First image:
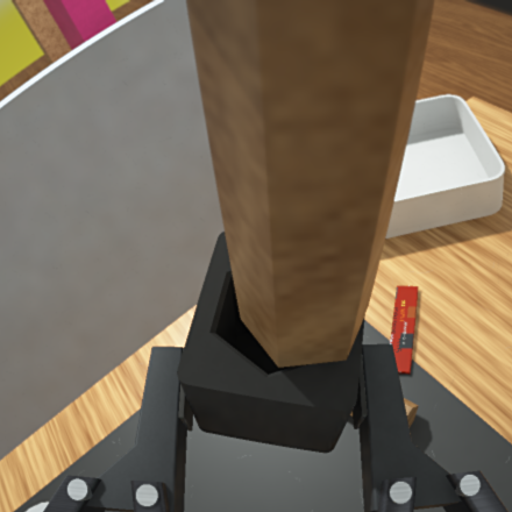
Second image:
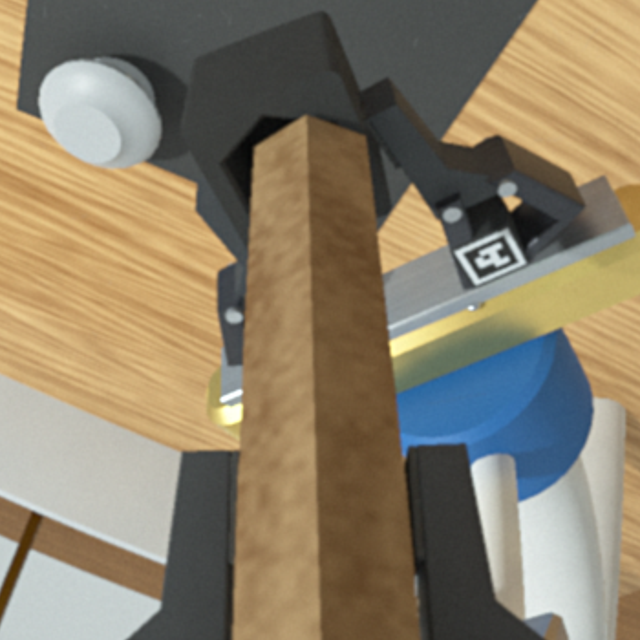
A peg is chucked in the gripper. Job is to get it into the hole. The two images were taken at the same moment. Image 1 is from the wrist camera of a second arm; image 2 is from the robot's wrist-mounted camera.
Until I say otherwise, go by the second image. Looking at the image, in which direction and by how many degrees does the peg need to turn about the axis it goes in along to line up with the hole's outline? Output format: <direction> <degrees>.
counterclockwise 15

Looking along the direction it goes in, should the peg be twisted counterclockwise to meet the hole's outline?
Yes.

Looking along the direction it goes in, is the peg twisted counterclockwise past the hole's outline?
No.

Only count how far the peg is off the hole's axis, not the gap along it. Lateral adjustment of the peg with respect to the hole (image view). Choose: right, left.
Left

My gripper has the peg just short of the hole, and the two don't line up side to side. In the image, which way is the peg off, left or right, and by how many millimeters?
Right, 5.0 mm

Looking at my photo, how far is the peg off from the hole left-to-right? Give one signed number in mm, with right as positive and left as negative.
+5.0 mm

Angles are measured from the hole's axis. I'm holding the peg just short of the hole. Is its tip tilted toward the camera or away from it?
Toward the camera.

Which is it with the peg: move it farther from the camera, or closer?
Move it farther from the camera, 1.4 mm.

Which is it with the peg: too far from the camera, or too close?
Too close to the camera, 1.4 mm.

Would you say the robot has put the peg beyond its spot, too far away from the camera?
No
